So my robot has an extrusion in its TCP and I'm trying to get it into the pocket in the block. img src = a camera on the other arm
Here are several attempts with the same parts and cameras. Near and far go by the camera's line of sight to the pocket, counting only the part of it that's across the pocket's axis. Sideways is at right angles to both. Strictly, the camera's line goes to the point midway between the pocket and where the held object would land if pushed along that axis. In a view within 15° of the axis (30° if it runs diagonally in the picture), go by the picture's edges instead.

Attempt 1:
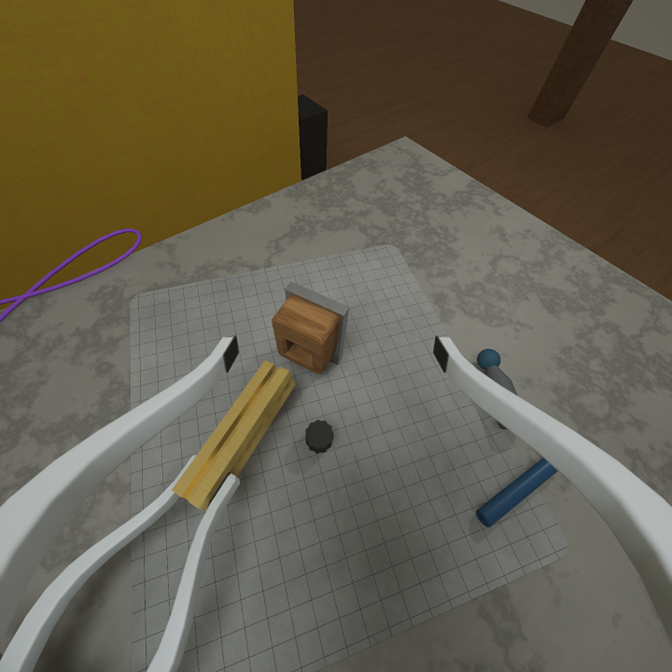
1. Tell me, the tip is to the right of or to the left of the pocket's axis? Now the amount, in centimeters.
Left, 0.3 cm
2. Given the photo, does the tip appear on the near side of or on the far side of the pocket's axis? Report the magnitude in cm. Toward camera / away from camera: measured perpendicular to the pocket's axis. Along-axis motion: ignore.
Near side, 0.1 cm
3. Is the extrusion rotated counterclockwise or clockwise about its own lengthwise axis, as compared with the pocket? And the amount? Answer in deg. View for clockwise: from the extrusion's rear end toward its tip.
Counterclockwise, 9°
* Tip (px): (280, 372)
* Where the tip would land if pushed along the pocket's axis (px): (295, 350)

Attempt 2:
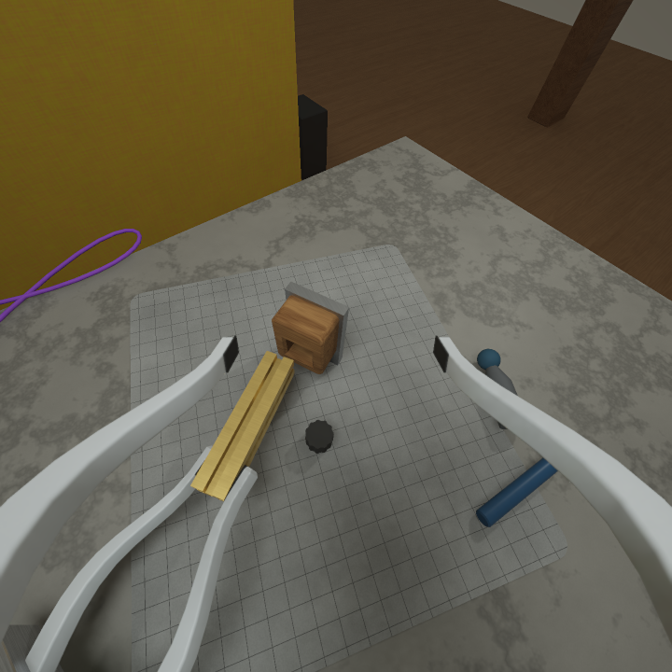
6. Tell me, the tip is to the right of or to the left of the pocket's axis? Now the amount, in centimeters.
Left, 0.6 cm
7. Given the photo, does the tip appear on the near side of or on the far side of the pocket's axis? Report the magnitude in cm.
0.0 cm
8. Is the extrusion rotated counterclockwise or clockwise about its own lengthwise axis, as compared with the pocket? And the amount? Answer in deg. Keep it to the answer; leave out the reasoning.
Clockwise, 1°
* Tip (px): (281, 362)
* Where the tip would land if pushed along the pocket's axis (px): (290, 348)

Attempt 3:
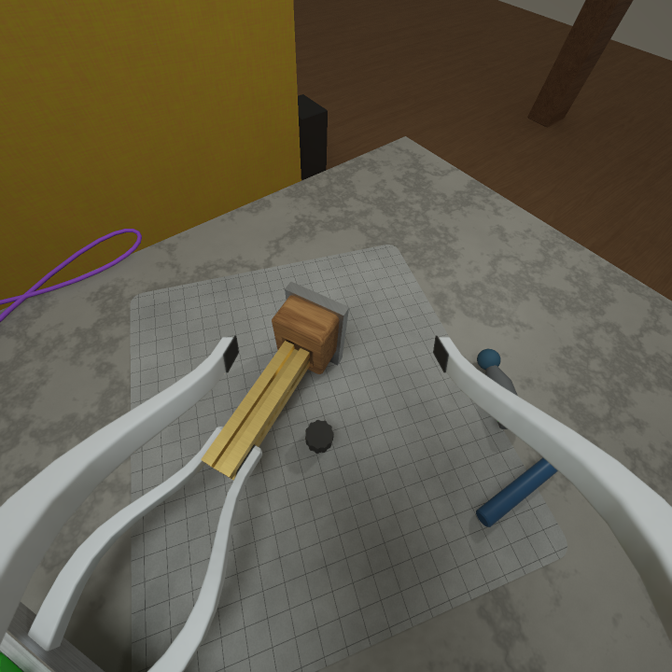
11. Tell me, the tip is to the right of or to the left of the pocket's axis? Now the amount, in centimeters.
0.0 cm
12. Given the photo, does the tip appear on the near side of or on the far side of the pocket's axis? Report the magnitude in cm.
0.0 cm
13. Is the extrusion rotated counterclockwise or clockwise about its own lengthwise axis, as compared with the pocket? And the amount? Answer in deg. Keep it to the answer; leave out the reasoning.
0°
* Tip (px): (297, 353)
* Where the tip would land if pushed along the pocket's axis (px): (298, 353)

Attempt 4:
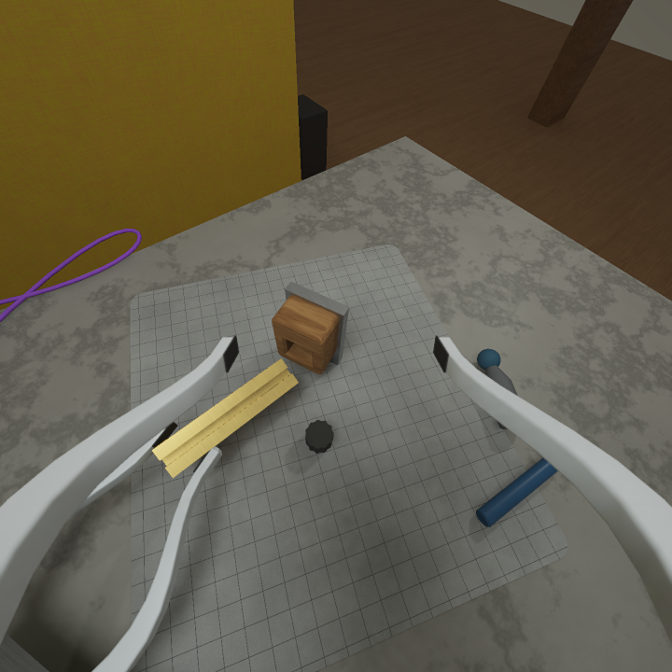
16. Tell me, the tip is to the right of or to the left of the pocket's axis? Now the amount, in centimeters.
Right, 0.1 cm
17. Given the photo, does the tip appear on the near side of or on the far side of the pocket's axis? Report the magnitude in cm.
Near side, 0.2 cm
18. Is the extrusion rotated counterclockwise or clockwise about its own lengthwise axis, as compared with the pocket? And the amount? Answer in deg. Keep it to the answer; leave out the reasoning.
Clockwise, 26°
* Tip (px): (287, 371)
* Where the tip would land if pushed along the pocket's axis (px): (299, 353)

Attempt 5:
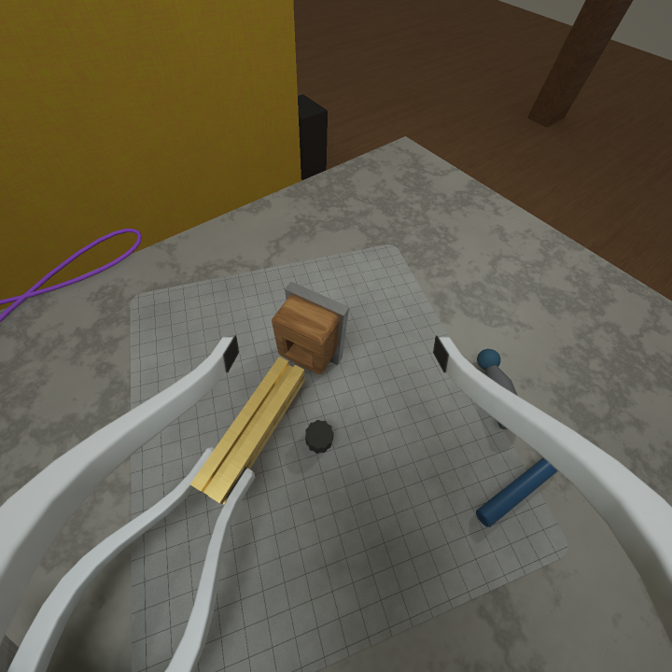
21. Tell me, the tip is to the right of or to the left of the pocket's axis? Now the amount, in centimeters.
Right, 0.3 cm
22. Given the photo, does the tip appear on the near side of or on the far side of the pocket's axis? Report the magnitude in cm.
Near side, 0.1 cm
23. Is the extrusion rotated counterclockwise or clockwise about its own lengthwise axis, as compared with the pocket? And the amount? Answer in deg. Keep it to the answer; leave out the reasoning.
Clockwise, 2°
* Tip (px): (292, 369)
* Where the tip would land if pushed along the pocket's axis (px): (301, 354)

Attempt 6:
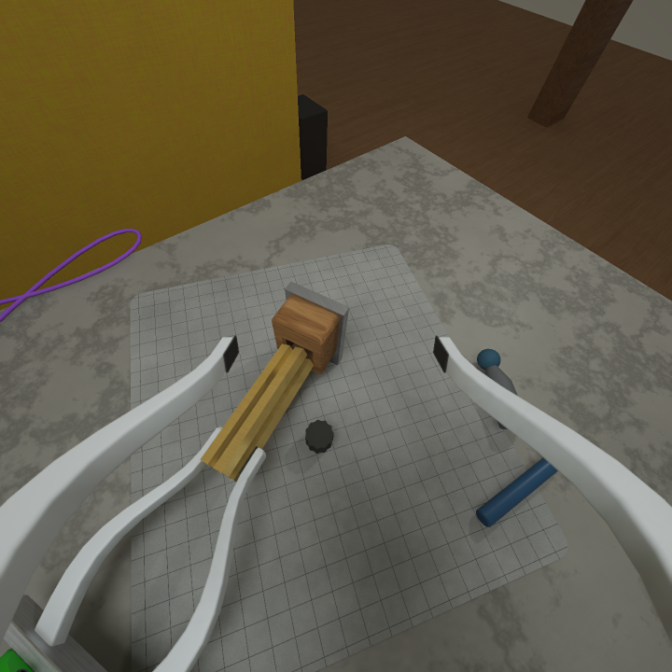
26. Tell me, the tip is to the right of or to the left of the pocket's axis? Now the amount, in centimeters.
Right, 0.1 cm
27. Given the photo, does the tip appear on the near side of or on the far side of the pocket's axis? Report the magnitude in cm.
Far side, 0.2 cm
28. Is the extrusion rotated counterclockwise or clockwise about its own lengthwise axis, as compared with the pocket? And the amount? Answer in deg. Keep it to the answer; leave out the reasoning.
Counterclockwise, 24°
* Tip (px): (298, 354)
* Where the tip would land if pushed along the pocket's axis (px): (298, 354)

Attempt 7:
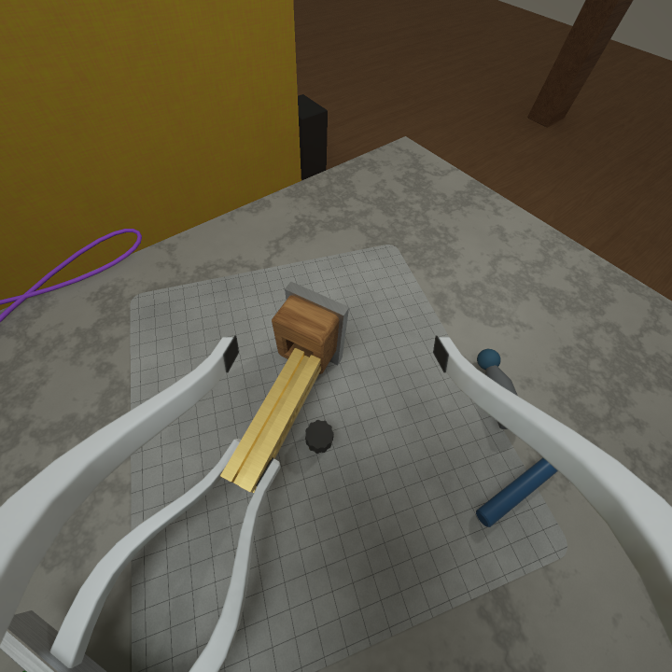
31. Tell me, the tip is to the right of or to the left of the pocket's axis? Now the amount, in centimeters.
Right, 0.9 cm
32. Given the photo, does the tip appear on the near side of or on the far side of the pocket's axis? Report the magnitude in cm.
Near side, 0.4 cm
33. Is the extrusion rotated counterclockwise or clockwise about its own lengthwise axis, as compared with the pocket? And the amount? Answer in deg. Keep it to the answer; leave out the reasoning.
Clockwise, 1°
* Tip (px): (308, 359)
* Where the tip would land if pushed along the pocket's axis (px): (309, 358)

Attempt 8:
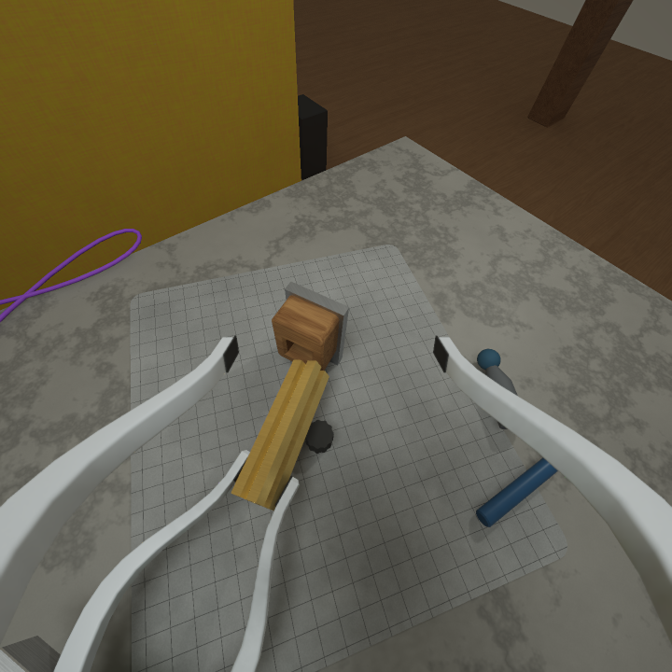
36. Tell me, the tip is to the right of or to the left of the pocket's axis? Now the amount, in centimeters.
Right, 1.4 cm
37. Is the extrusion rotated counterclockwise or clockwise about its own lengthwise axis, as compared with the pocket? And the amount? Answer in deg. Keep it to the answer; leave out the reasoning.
Counterclockwise, 30°
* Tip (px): (311, 368)
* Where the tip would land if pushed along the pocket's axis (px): (315, 361)
